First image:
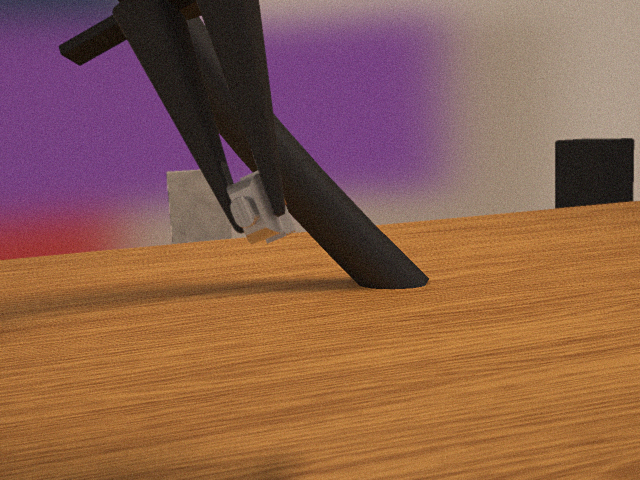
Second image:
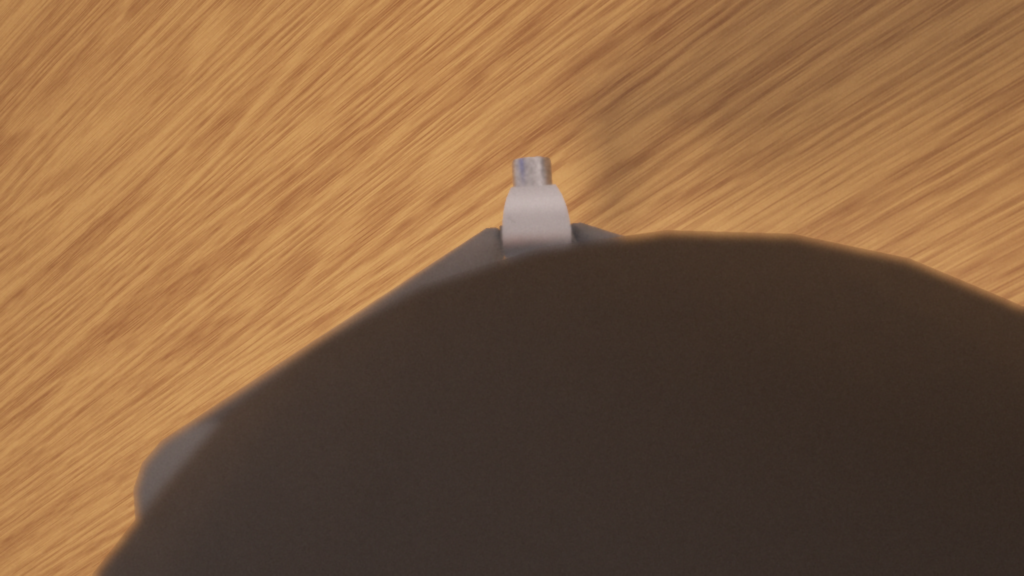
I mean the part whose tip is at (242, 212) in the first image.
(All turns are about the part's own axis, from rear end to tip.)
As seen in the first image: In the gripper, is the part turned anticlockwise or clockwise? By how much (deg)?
1 degree clockwise
